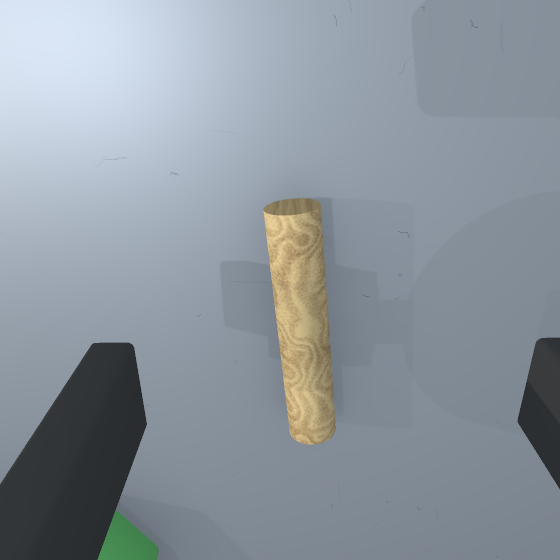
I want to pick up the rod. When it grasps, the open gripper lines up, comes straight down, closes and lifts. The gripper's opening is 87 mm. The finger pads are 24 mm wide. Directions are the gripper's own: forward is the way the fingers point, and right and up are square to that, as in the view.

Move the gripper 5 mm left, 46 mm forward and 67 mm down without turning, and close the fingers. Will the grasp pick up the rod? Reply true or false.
false

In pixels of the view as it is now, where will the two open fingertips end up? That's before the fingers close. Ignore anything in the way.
[185, 455] and [420, 453]

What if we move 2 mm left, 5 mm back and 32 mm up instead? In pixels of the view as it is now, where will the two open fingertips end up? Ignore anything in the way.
[105, 263] and [556, 257]
